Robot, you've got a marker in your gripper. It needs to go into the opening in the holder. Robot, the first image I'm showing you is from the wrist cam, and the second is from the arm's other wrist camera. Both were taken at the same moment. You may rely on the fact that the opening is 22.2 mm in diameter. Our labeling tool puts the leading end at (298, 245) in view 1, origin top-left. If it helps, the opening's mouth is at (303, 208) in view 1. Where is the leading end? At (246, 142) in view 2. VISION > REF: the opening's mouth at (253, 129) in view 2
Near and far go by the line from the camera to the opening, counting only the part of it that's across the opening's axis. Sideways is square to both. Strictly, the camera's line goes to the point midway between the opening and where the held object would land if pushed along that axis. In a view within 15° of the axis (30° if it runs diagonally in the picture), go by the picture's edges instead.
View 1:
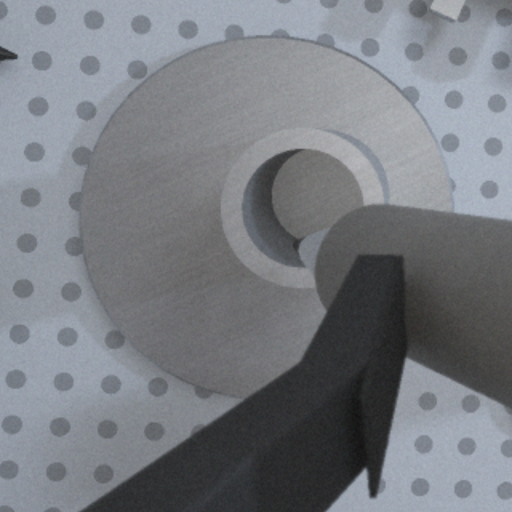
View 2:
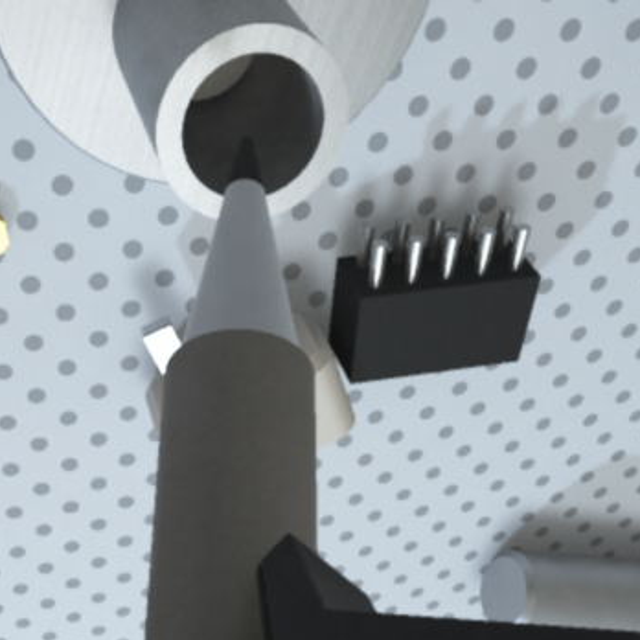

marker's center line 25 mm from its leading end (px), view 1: (343, 258)
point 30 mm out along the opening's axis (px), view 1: (282, 222)
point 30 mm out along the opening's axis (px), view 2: (311, 226)
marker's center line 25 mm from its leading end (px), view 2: (242, 278)
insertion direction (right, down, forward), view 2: [-0.22, -0.70, 0.68]
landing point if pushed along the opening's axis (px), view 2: (226, 107)
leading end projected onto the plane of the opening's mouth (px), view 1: (305, 238)
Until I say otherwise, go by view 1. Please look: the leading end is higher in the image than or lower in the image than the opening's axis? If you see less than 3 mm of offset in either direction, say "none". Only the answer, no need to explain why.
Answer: lower
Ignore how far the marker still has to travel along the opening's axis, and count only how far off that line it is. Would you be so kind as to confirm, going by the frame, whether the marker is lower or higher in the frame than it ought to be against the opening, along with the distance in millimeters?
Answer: Lower, 5.5 mm
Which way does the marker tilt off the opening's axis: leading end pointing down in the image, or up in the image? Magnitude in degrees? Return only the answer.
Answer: 1° down
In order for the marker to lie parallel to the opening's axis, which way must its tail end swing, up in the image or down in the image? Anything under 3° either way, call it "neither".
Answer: neither
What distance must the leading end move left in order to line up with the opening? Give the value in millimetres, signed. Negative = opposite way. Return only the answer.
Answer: 0.3
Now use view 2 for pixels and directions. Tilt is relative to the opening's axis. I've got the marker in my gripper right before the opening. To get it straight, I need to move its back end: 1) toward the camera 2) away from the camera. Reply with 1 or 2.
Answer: 1
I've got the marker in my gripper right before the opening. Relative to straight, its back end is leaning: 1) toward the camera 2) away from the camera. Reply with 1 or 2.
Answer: 2
